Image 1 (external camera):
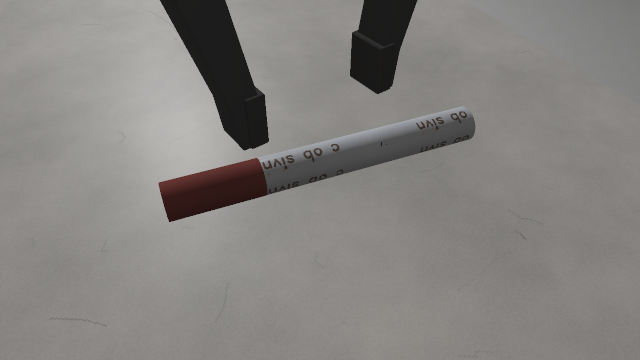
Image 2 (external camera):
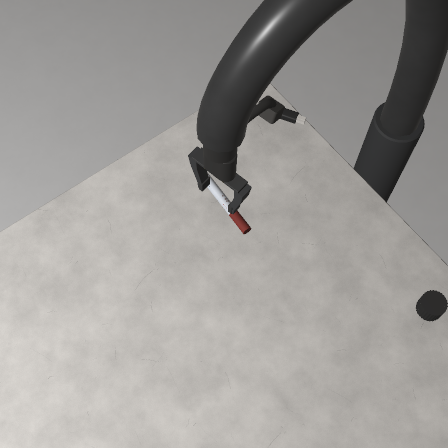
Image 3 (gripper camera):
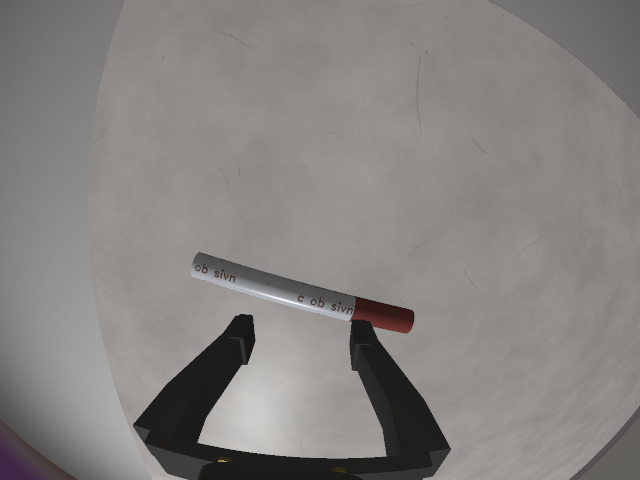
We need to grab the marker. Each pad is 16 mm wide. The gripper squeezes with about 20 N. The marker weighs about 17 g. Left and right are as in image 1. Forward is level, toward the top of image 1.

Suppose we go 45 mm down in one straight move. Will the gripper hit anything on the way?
Yes.
